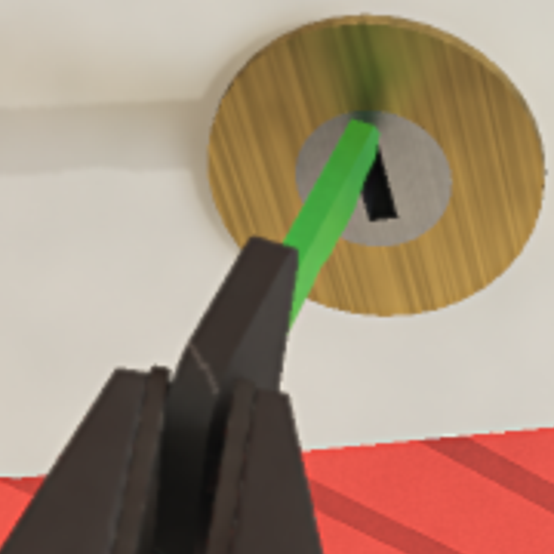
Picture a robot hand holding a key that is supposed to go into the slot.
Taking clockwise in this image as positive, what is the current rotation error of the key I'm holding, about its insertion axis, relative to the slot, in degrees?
+23°
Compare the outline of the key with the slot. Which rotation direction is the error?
Clockwise
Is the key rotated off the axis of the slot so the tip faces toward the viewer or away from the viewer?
toward
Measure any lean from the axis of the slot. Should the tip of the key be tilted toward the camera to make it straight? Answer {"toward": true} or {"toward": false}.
{"toward": false}
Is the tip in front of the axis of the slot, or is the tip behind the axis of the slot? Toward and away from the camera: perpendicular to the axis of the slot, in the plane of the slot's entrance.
in front
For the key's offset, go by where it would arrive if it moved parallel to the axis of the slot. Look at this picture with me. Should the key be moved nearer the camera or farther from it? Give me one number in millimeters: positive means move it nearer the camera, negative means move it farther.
-3.7 mm
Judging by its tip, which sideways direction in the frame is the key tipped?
Right
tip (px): (366,141)
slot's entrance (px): (373,180)
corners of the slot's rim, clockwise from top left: (346,142), (377,137), (398,217), (369,221)
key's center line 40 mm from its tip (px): (199,454)
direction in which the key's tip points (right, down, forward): [0.31, -0.66, 0.68]
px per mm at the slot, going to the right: 11.9
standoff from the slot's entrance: 0.3 mm
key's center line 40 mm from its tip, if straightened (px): (283,466)
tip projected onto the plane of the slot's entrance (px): (366,139)
